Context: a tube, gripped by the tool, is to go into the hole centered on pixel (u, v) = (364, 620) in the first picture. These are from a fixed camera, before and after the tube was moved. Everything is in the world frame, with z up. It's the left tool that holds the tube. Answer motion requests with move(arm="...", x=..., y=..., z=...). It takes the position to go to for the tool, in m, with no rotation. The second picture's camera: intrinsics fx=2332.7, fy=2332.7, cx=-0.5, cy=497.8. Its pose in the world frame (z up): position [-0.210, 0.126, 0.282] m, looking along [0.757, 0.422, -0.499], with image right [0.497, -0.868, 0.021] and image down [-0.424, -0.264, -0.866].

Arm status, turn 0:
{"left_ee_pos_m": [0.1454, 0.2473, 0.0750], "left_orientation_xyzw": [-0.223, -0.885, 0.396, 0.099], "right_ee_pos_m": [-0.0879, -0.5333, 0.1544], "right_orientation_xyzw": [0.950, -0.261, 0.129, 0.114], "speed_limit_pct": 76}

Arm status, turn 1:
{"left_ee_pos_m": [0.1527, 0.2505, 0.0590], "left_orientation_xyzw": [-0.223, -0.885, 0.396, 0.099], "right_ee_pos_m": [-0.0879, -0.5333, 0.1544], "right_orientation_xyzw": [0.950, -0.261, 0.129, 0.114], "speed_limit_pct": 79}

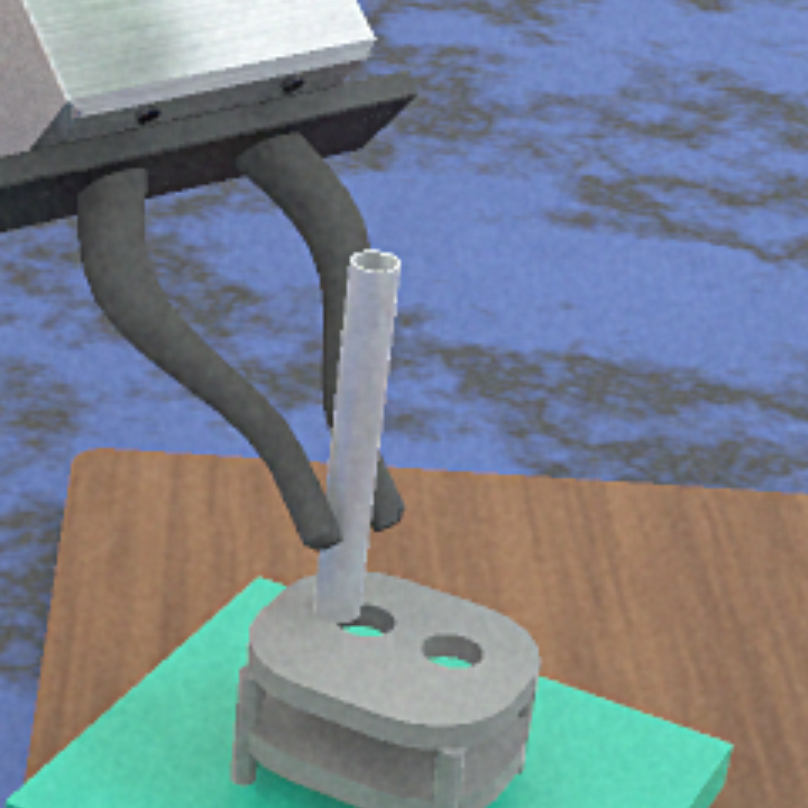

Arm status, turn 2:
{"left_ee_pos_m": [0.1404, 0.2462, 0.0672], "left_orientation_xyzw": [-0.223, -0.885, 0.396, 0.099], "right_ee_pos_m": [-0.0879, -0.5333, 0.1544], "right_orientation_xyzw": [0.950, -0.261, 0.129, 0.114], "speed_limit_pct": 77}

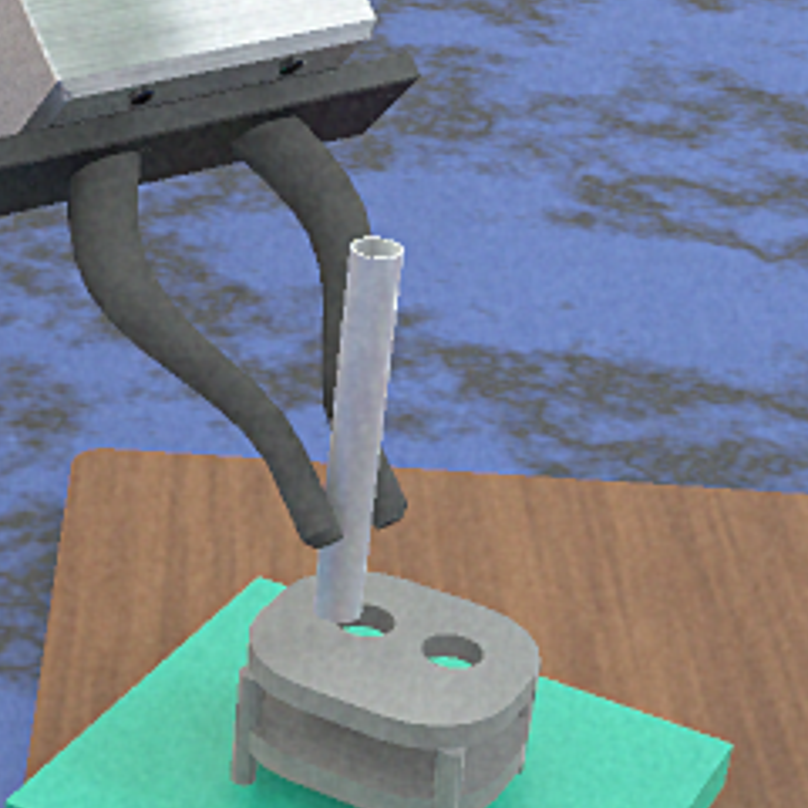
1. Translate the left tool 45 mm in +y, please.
move(arm="left", x=0.1404, y=0.2912, z=0.0672)
